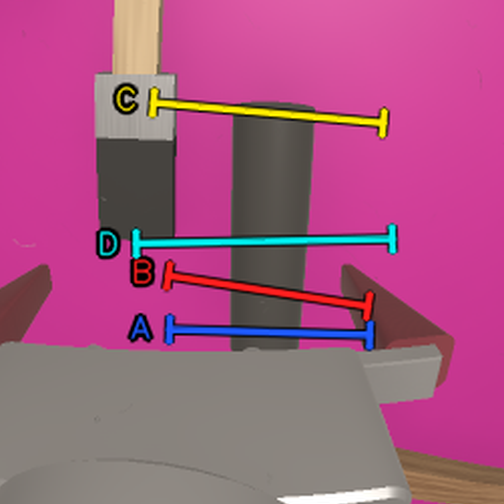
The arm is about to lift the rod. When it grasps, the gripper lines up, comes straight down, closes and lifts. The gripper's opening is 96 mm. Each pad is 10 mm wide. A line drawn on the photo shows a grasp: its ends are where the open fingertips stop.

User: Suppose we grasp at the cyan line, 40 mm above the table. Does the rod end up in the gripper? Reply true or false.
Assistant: false
